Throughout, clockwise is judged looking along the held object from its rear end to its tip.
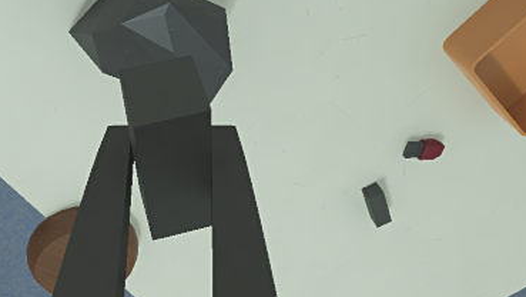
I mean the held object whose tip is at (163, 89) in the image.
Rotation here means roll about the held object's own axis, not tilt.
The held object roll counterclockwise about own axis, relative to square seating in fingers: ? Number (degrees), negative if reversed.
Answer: -15
